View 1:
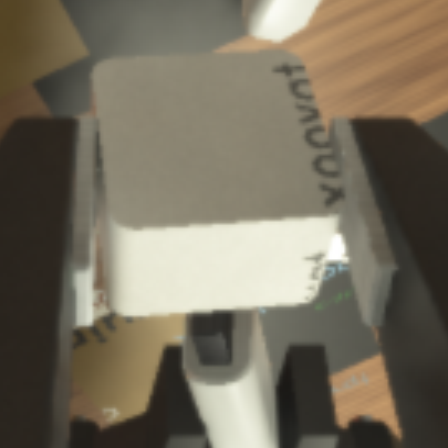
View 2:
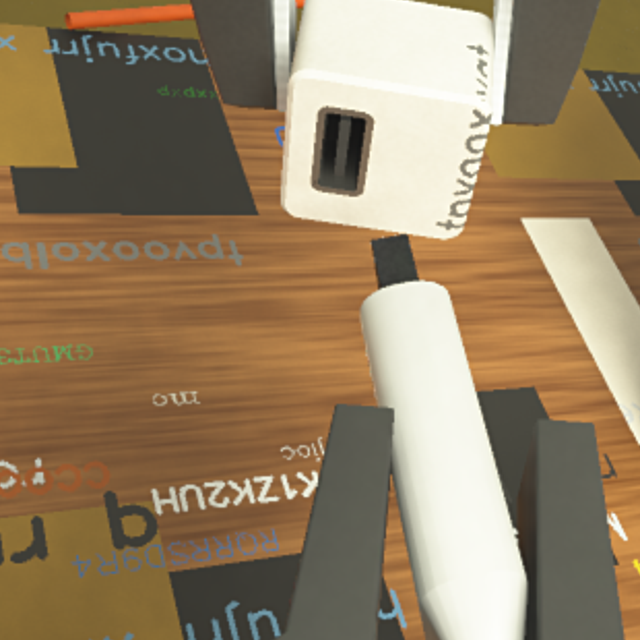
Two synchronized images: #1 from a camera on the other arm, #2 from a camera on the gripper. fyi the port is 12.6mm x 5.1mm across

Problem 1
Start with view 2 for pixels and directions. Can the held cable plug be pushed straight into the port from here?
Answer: Not yet. Tilt the held cable plug's back end 14 degrees left, pivoting on its leading end. Turn it 13 degrees clockwise, as seen from its back end. Move the held cable plug 0.8 cm left and 0.1 cm closer to the camera. Then push it straight in.
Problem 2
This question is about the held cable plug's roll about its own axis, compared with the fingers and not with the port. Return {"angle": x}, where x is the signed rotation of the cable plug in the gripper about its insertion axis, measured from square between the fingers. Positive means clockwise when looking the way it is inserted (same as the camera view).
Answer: {"angle": -7}
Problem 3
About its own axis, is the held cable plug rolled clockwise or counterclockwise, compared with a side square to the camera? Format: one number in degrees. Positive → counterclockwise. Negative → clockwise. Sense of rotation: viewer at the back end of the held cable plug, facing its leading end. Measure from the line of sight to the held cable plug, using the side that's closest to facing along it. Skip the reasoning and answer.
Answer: -4
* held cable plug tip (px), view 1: [208, 296]
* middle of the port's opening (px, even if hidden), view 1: [158, 234]
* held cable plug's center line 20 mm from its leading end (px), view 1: [229, 366]
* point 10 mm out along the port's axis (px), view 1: [154, 280]
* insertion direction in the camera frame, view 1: [0.02, -0.64, -0.76]
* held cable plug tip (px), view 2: [393, 268]
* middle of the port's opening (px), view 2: [341, 153]
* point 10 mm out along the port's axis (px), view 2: [333, 209]
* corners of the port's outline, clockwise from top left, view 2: [325, 111], [366, 118], [356, 191], [317, 185]
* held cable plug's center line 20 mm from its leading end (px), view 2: [425, 405]
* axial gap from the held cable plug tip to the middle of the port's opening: 1.7 cm
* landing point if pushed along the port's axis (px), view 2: [402, 170]
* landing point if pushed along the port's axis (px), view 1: [221, 222]
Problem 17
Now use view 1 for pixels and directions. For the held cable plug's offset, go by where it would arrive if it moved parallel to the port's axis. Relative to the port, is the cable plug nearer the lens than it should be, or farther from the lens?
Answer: Farther
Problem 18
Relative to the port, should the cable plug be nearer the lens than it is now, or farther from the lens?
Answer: Nearer
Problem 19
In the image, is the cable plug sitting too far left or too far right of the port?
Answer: Right
